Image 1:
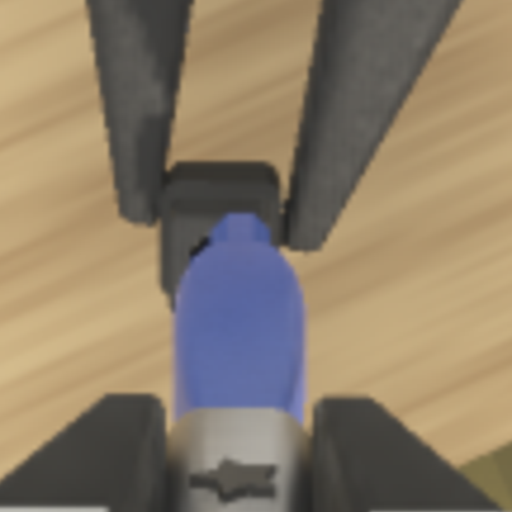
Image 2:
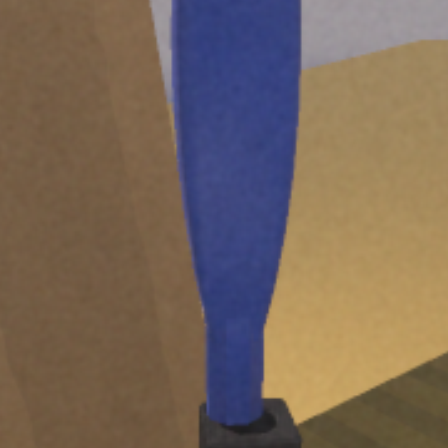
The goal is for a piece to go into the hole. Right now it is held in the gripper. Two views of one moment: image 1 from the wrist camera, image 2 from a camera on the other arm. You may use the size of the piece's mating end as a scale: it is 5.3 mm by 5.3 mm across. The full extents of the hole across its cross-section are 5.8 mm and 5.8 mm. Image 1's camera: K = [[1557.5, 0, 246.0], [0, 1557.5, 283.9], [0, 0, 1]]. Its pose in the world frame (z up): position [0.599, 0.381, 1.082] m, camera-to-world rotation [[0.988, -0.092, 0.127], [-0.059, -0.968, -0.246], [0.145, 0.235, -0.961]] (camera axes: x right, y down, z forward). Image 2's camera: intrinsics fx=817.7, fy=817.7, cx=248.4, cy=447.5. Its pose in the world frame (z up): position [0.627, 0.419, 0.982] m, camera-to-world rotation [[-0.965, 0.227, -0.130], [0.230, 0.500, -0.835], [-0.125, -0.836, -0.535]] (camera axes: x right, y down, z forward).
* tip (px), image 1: [240, 240]
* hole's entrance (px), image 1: [219, 266]
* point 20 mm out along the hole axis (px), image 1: [215, 323]
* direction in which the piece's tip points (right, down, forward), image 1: [0.00, -0.29, 0.96]
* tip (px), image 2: [234, 413]
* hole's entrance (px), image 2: [248, 419]
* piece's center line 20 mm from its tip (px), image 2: [234, 206]
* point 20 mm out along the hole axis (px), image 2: [252, 227]
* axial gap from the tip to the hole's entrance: 2.5 mm
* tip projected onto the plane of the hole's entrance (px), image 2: [234, 435]
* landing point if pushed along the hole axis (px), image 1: [240, 234]
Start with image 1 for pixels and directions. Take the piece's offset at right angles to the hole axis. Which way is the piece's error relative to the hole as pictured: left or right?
Right
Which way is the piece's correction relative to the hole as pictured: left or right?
Left
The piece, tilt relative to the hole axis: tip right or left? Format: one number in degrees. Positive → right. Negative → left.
0.0
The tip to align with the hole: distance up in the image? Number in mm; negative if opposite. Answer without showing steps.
-3.1
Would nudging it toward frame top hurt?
Yes
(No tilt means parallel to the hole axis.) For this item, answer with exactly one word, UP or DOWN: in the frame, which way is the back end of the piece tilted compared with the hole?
DOWN
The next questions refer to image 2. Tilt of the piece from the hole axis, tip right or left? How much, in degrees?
0.4 deg right
